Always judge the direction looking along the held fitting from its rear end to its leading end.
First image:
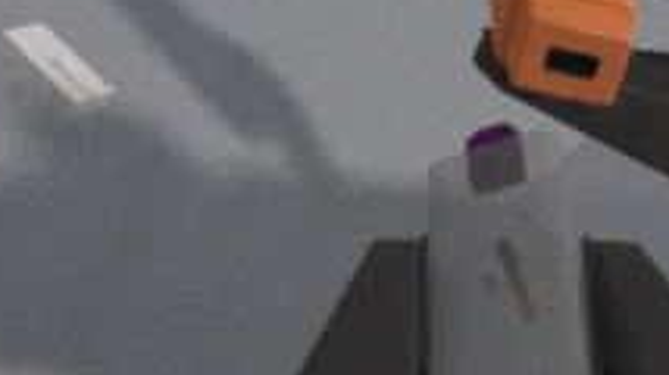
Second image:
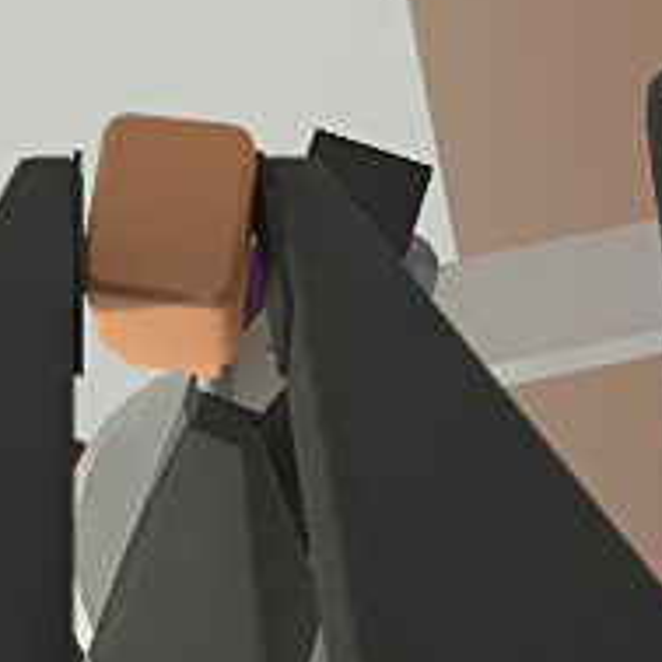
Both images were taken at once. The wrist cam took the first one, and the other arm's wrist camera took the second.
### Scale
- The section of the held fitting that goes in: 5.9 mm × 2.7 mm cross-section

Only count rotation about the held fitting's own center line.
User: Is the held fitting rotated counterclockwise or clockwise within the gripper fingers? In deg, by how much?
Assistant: 20° counterclockwise
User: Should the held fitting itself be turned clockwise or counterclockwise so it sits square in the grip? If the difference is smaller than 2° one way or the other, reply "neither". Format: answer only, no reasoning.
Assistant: clockwise
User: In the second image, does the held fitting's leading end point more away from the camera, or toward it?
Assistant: toward
